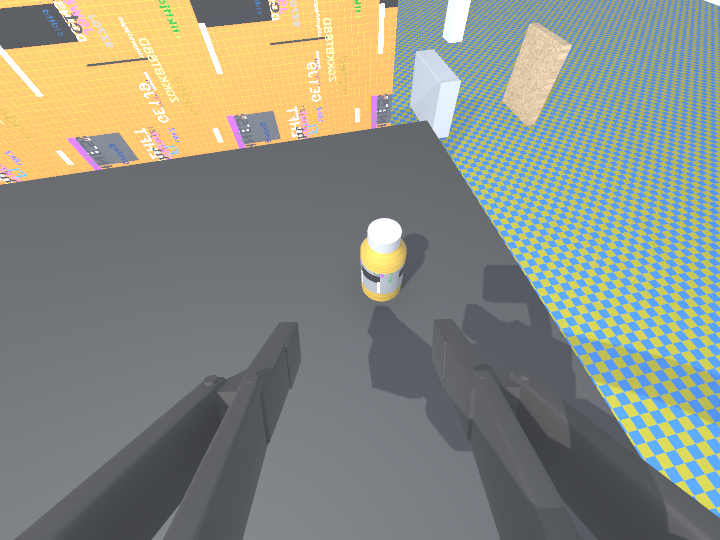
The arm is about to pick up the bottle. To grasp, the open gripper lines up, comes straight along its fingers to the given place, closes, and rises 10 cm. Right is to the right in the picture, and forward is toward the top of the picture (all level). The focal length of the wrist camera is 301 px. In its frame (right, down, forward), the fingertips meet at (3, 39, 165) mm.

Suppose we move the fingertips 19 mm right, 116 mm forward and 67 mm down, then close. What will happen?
It's held firmly, and lifts cleanly.

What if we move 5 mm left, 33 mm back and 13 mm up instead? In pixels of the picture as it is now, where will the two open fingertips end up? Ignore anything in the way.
(275, 402) and (436, 400)

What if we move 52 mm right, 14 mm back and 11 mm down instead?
(394, 373) and (528, 370)
